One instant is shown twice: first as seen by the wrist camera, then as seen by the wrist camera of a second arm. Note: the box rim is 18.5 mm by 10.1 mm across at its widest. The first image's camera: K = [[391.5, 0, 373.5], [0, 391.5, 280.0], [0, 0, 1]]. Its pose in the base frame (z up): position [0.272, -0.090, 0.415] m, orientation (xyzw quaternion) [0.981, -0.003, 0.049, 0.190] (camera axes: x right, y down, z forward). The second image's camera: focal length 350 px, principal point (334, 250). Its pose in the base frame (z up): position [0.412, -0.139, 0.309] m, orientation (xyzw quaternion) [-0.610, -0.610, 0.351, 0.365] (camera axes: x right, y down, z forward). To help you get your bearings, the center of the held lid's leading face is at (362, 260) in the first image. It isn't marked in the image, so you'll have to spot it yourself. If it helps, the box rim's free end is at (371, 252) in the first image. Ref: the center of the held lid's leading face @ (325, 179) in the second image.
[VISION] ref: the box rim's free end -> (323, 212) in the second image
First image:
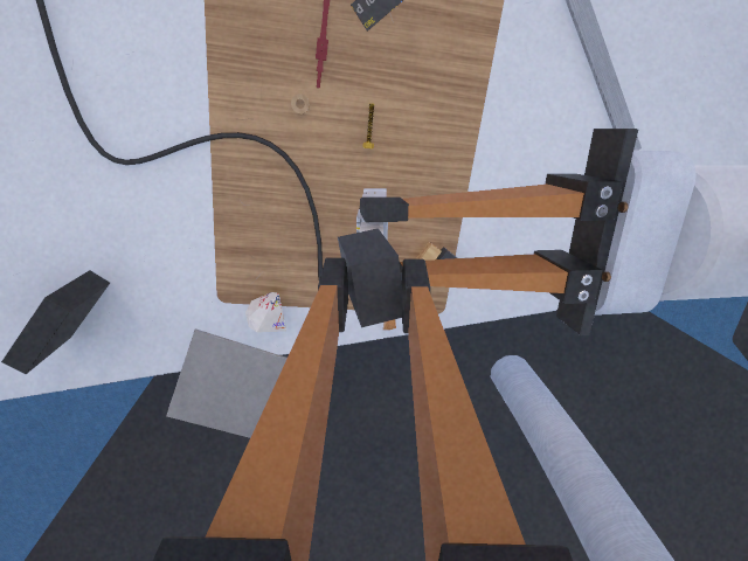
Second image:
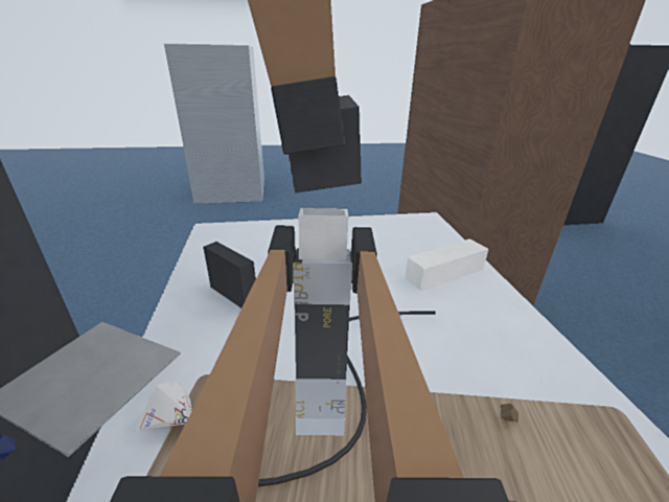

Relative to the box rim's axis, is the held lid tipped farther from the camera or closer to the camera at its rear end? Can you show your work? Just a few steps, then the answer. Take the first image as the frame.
Leading end at (362, 260)
20 mm back along its center line: (374, 283)
If it were straight, that would be at (359, 278)
The difference has a component of 3.9 px farther from the camera
At about 2.65 px/mm, that's 3.9 / 2.65 = 1.5 mm
Its rear end leans asin(1.5 / 20) = 4° that way, so its leading end points closer to the camera
Final answer: farther
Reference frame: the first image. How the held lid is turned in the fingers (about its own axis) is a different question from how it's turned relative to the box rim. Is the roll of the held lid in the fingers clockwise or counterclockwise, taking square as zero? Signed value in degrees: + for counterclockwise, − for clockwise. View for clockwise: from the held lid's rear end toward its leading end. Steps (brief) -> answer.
Across its leading end, its midline runs from (342, 265) to (381, 256)
Square in the fingers, that would run from (342, 262) to (381, 259)
So it's rolled about 8° counterclockwise
Final answer: +8
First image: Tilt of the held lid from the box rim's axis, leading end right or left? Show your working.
Leading end at (362, 260)
20 mm back along its center line: (374, 283)
If it were straight, that would be at (359, 278)
The difference has a component of 14.9 px right
At about 2.85 px/mm, that's 14.9 / 2.85 = 5.2 mm
Its rear end leans asin(5.2 / 20) = 15° that way, so its leading end points left
Final answer: left
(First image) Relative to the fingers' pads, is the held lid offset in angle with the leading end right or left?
left
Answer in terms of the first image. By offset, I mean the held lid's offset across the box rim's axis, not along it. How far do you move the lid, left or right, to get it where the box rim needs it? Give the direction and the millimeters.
3.2 mm right
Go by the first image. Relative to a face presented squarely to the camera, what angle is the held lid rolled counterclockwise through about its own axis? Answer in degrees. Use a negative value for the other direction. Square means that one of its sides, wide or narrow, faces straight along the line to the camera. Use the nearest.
-17
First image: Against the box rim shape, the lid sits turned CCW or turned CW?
CCW
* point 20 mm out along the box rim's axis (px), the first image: (369, 268)
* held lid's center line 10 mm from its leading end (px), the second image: (322, 153)
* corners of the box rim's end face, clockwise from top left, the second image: (300, 208), (347, 209), (348, 216), (298, 215)
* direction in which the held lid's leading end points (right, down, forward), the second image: [0.07, 0.79, 0.61]
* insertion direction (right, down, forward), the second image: [-0.03, 0.92, 0.38]
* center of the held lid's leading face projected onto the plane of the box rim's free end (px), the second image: (324, 209)
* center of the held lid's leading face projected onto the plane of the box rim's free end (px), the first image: (363, 252)
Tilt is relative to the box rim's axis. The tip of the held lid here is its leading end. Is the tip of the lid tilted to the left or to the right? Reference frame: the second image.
The tip is tilted to the right.
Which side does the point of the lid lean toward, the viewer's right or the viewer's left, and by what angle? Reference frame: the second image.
The viewer's right, 6°
